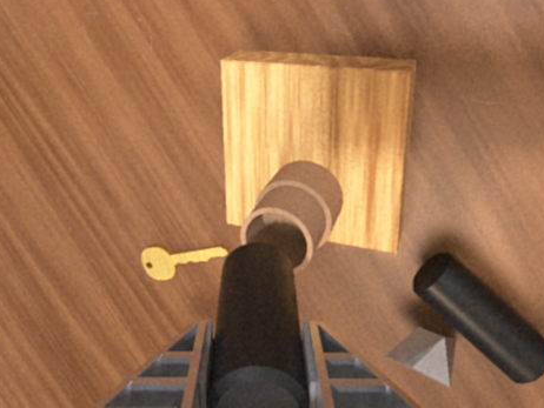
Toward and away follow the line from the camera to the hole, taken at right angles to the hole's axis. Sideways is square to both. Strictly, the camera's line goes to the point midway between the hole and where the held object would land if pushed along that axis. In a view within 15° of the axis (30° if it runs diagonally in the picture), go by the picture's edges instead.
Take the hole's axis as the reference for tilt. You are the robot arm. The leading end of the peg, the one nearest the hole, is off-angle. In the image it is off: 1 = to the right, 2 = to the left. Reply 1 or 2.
2
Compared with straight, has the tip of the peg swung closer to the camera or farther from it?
farther
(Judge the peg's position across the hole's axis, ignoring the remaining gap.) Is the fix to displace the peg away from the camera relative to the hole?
Yes
